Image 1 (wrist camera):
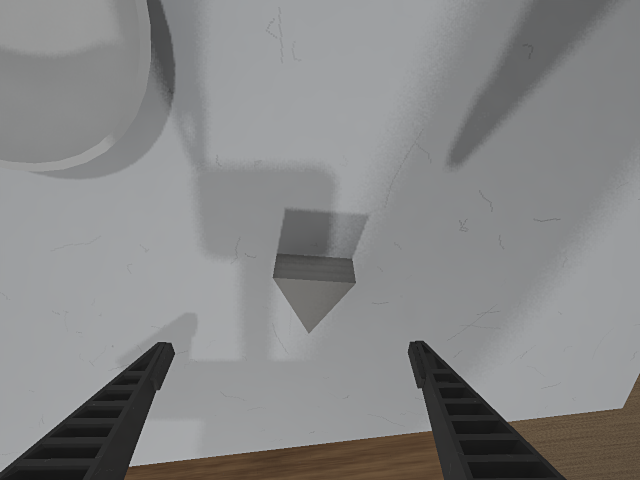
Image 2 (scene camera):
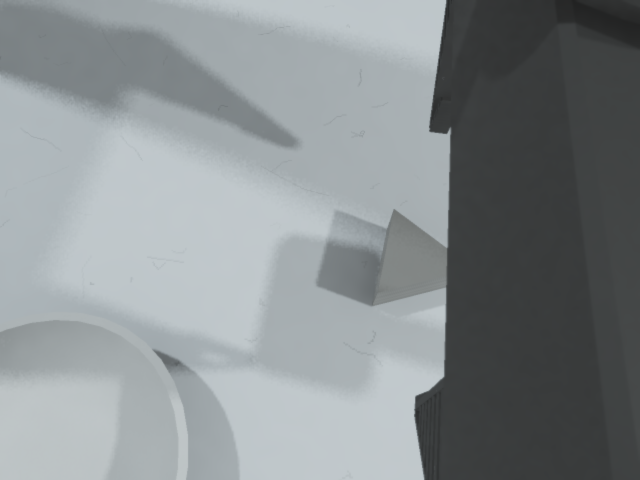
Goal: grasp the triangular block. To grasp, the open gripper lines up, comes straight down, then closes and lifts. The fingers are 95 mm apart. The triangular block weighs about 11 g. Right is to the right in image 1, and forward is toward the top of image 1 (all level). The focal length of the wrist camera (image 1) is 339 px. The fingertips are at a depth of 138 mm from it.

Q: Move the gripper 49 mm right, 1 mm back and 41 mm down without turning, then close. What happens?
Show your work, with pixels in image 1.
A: Open fingertips: (298, 283) and (485, 282)
Their height above the table: 5 mm
Way in: a finger hits the triangular block at (296, 306).
Answer: A finger hits the triangular block on the way in.

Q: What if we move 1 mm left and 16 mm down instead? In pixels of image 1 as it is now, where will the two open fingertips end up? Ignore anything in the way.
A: (184, 317) and (397, 316)

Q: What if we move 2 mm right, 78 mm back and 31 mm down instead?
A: (224, 392) and (381, 391)

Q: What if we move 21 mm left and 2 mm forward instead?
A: (120, 345) and (357, 343)

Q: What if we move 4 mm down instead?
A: (176, 340) and (406, 339)

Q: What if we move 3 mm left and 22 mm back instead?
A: (178, 381) and (394, 379)

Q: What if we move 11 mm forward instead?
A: (167, 329) and (412, 327)

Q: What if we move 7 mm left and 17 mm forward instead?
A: (145, 317) and (397, 315)

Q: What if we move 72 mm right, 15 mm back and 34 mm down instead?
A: (344, 311) and (527, 311)
